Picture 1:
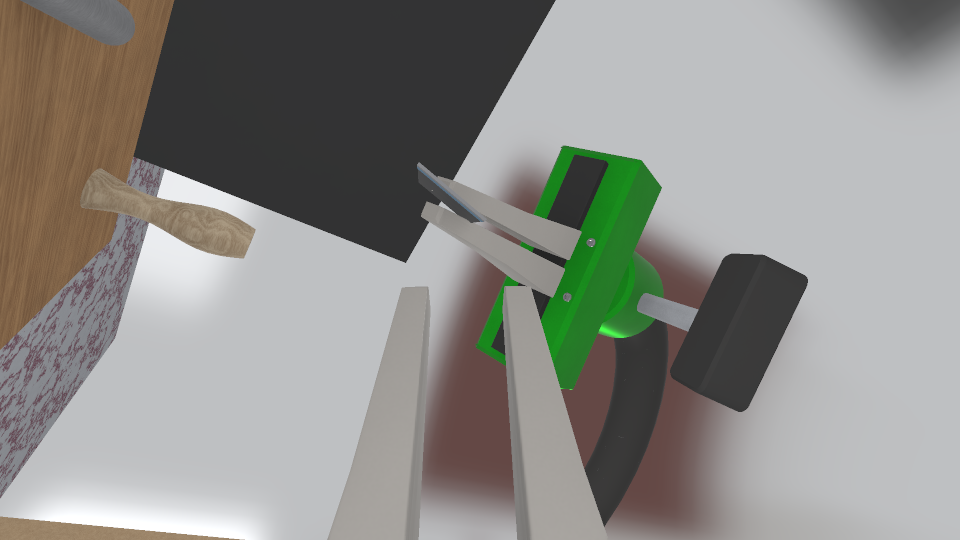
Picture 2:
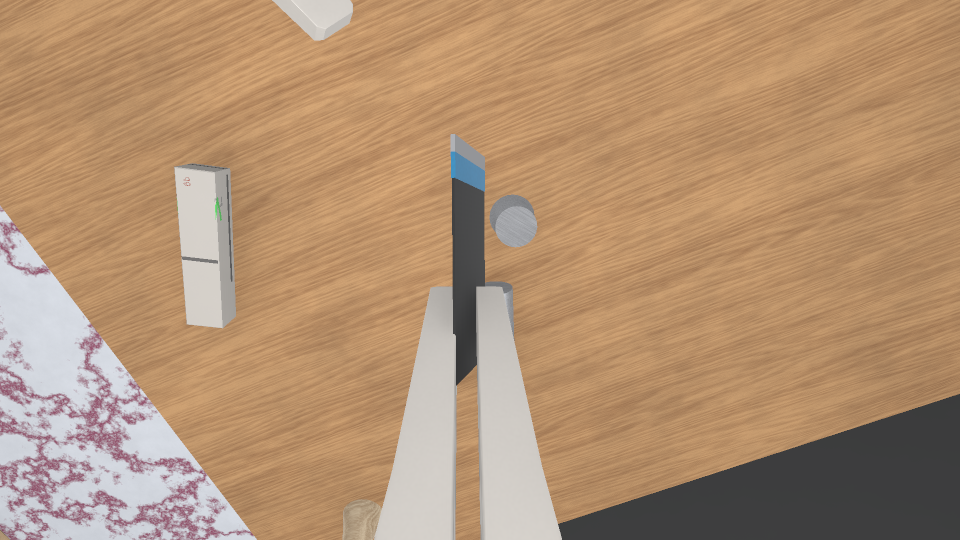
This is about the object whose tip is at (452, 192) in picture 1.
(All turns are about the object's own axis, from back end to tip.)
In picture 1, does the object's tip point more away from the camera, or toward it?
toward
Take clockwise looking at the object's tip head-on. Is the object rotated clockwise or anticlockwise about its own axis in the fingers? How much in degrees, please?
16 deg clockwise
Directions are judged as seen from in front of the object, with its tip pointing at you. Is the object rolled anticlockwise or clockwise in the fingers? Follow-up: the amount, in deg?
16 deg clockwise
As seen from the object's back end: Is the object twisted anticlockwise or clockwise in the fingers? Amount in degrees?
16 deg anticlockwise
